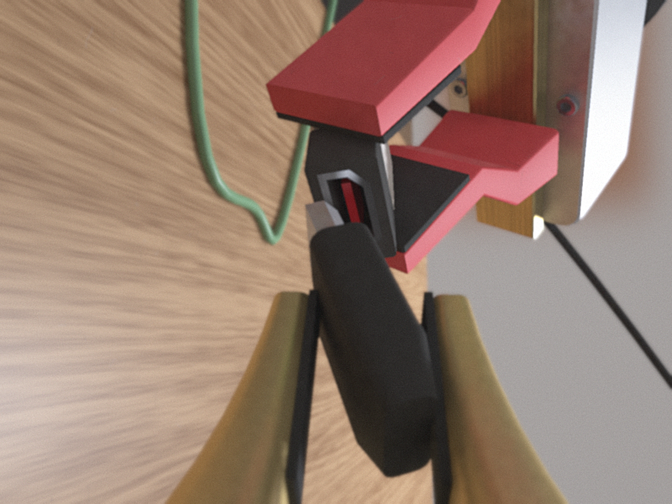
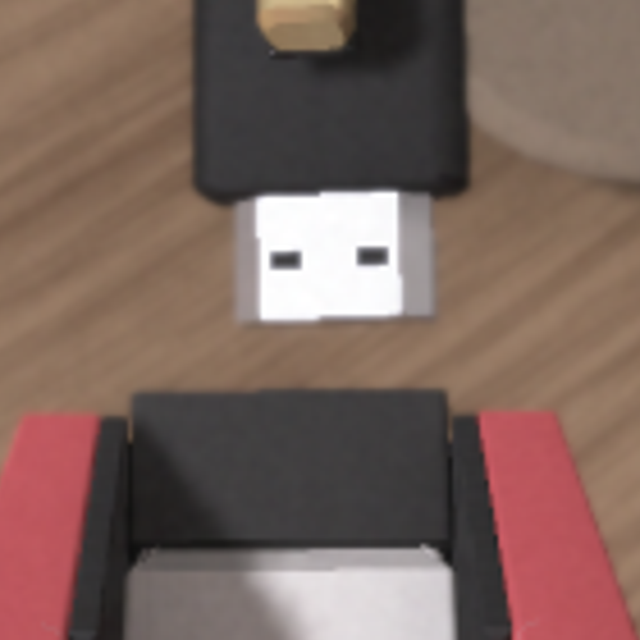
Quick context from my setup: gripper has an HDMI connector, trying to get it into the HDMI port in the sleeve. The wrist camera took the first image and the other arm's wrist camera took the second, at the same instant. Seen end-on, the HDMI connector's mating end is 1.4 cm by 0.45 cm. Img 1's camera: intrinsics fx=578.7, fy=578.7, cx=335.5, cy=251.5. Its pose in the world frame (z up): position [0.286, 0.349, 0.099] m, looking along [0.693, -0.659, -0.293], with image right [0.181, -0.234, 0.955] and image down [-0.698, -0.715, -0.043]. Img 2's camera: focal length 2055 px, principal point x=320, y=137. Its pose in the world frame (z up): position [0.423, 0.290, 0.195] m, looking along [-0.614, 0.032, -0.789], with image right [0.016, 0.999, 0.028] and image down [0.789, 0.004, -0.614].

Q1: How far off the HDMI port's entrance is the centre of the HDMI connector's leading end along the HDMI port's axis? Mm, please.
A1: 9 mm
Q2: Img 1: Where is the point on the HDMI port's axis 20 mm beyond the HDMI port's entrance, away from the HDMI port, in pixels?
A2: x=349, y=310
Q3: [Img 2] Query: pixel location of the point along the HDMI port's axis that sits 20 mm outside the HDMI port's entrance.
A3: x=288, y=159
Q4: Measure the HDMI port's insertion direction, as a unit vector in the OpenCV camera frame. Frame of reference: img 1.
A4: [0.04, -0.68, 0.73]
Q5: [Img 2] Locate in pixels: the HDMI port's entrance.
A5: x=289, y=421
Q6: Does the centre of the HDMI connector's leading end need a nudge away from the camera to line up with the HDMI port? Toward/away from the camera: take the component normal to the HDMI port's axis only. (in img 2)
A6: no
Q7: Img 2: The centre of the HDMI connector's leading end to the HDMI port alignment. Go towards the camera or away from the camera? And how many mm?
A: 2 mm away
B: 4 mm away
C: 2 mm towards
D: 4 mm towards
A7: D
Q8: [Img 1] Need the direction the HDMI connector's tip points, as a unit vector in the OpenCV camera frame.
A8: [-0.27, -0.61, 0.74]
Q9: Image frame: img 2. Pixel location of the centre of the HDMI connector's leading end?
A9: x=334, y=322
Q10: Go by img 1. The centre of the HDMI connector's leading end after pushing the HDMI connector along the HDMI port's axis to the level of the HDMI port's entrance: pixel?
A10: x=326, y=202
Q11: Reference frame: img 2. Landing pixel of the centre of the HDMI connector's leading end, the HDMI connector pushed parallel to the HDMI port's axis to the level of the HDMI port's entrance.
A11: x=336, y=440
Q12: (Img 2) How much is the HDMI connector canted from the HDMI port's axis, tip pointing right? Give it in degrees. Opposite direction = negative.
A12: 0
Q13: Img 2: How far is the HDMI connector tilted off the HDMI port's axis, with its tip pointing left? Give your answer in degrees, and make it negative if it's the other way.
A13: 0
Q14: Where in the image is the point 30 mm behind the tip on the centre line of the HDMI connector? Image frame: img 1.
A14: x=395, y=409
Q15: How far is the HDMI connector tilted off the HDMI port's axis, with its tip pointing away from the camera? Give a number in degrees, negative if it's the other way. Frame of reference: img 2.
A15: 19
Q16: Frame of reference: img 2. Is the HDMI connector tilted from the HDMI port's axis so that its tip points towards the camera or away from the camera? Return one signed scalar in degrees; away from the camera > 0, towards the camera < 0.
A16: 19
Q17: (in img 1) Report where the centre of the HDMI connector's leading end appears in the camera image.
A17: x=322, y=240
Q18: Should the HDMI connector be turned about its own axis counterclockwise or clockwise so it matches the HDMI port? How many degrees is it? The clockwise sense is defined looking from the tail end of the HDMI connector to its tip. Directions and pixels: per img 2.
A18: counterclockwise, 11 degrees
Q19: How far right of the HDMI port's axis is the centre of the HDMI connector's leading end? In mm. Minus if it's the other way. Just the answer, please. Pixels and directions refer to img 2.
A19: 3
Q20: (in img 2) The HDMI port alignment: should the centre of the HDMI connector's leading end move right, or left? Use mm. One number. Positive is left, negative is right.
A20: 3
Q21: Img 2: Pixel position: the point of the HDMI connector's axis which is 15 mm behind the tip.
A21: x=331, y=113
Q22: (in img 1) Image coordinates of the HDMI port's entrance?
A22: x=352, y=214
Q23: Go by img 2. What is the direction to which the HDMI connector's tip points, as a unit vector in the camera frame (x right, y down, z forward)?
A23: [0.01, 0.98, -0.19]
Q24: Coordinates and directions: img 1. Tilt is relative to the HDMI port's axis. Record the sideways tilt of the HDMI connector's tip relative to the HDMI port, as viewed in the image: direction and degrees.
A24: Left, 18°
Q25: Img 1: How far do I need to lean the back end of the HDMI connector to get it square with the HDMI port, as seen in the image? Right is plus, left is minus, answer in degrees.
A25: -18°
